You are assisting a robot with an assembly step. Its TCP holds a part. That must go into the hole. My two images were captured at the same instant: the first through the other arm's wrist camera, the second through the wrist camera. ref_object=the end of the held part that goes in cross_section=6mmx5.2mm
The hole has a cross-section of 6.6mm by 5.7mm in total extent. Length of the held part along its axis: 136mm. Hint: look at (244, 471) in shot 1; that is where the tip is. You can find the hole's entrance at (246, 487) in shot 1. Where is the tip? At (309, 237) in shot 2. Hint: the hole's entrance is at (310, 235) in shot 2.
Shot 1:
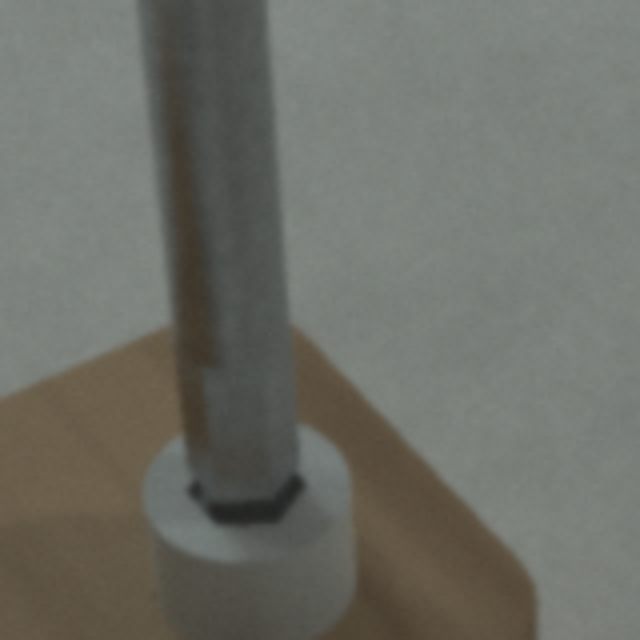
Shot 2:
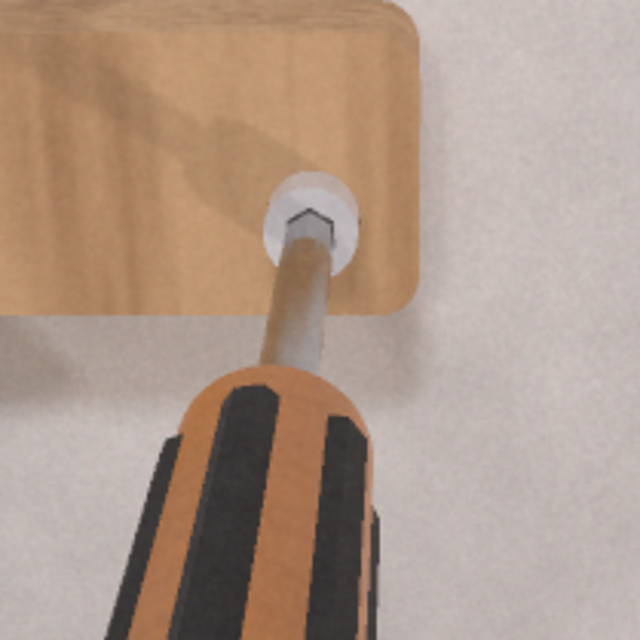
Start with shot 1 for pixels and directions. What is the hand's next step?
It's lined up and straight, so slide it straight in.
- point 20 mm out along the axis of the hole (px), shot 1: (219, 193)
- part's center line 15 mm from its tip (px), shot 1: (224, 253)
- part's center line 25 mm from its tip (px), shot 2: (298, 306)
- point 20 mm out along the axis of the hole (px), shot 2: (301, 288)
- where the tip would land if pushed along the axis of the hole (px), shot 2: (310, 234)
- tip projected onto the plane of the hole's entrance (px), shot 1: (245, 486)
